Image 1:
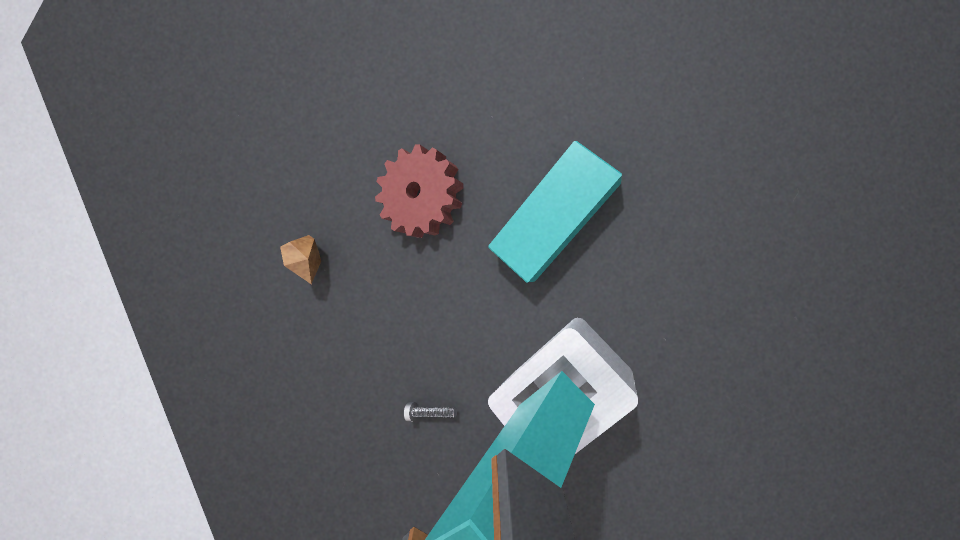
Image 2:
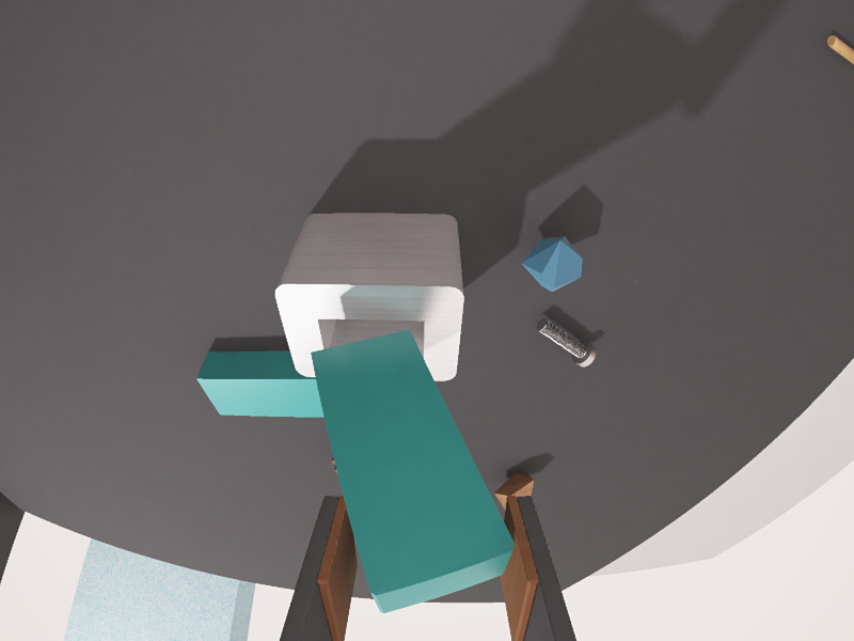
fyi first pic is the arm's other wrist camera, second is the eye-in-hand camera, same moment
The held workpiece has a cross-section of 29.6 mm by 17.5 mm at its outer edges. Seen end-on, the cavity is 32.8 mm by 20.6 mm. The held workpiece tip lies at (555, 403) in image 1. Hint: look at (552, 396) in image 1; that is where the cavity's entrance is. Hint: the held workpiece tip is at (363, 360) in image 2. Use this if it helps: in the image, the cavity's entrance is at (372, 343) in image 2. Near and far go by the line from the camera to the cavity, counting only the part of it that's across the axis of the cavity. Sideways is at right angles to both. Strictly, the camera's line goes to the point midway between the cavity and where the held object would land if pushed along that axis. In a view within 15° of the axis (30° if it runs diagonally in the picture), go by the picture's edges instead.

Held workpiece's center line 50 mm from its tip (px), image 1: (501, 499)
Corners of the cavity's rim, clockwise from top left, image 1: (511, 400), (563, 354), (597, 392), (542, 437)
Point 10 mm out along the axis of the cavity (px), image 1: (549, 404)
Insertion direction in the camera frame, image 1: [0.35, 0.02, 0.94]
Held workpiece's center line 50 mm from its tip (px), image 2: (413, 504)
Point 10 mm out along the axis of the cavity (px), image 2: (369, 367)
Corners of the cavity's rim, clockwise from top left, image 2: (317, 318), (424, 320), (423, 365), (326, 363)
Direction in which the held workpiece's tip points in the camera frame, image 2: [-0.32, -0.60, 0.73]
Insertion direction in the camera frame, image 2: [0.01, -0.69, 0.73]
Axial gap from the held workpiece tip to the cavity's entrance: 8.7 mm
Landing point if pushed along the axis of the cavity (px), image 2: (366, 339)
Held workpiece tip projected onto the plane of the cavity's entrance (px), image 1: (558, 396)
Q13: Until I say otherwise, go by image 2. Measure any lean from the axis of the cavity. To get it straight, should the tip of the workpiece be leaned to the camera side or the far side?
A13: Lean it 8° to the camera side.
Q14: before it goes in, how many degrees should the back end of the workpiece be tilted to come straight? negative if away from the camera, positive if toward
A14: -8°
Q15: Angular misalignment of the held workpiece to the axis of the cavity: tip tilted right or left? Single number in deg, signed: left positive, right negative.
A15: 18
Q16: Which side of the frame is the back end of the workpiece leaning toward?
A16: Right
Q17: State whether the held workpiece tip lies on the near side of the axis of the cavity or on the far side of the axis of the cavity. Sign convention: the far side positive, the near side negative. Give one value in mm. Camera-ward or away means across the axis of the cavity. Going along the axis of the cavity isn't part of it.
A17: -1.3
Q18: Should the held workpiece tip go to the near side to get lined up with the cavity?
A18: No
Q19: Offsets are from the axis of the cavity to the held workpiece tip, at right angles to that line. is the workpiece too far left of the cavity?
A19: yes
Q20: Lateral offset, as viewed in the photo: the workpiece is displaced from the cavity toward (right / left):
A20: Left
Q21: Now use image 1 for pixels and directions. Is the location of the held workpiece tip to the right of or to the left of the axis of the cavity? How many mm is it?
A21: Right, 2.2 mm
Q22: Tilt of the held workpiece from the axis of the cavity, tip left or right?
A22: Right
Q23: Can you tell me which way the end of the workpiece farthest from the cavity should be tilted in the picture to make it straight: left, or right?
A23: Right
